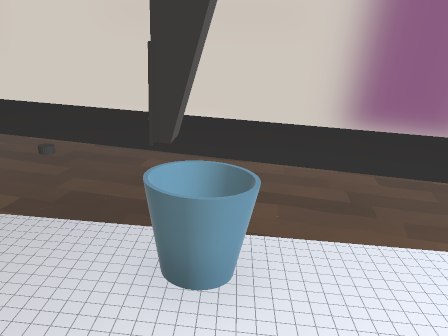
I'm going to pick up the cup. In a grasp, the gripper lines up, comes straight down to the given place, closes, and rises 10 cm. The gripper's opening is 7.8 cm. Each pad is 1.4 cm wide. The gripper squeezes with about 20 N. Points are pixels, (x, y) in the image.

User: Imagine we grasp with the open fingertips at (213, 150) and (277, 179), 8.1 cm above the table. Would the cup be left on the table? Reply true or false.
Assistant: true
